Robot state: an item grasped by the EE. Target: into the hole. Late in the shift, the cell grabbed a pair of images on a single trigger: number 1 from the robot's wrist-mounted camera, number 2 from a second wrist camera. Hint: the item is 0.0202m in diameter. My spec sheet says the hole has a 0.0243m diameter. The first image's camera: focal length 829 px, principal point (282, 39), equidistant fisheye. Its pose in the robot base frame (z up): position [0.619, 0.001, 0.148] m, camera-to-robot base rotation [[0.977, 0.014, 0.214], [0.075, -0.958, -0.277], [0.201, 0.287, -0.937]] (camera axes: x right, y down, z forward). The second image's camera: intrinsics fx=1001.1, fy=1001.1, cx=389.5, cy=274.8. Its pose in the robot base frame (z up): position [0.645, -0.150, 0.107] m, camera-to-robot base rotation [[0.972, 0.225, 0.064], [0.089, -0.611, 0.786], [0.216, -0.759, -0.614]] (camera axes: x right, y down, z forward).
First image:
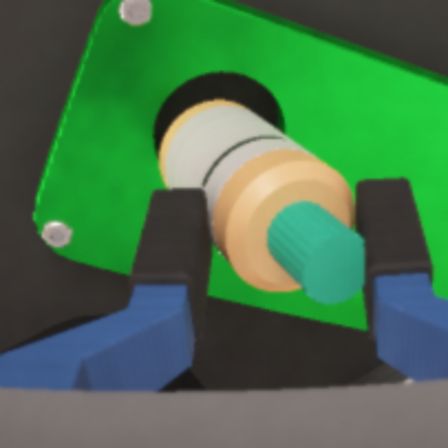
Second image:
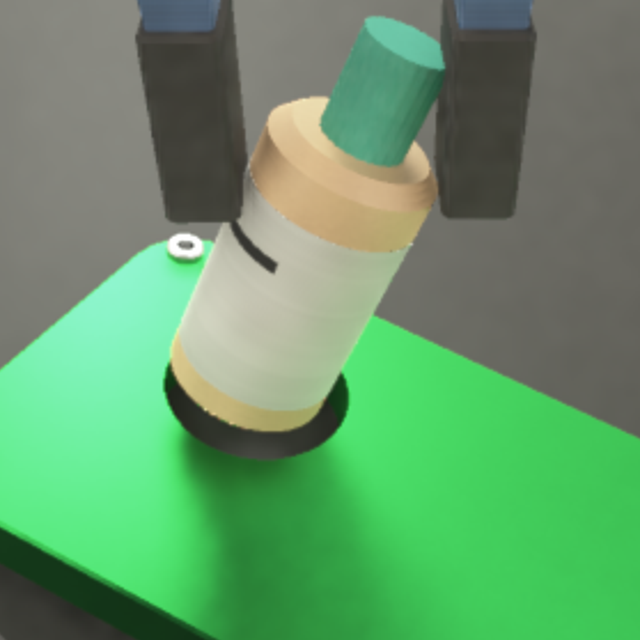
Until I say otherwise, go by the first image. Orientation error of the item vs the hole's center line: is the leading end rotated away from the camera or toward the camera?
Away
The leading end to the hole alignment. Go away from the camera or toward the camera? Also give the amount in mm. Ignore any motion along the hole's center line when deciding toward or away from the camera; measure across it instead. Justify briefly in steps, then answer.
The first image: leading end at (210, 152), hole at (219, 134)
The second image: leading end at (243, 382), hole at (258, 386)
Let g be the gap along the axis, d the offset away from the first image's camera, and s the offset to the right in the first image
s ≈ -2.5 mm
In the first image it looks 2.5 mm out along the axis: 0.41 g + 0.91 d + 0.02 s = 2.5
In the second image it looks 0.2 mm out along the axis: 0.7 g - 0.69 d + 0.19 s = 0.2
Solving: g = 2.6 mm, d = 1.6 mm
Answer: 1.6 mm toward
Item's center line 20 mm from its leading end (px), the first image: (252, 191)
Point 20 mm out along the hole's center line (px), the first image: (236, 183)
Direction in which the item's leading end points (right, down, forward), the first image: [-0.40, -0.18, 0.90]
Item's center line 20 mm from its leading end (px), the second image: (302, 262)
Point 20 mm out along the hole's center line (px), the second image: (281, 269)
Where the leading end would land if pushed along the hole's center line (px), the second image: (240, 396)
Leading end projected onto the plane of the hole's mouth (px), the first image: (209, 146)
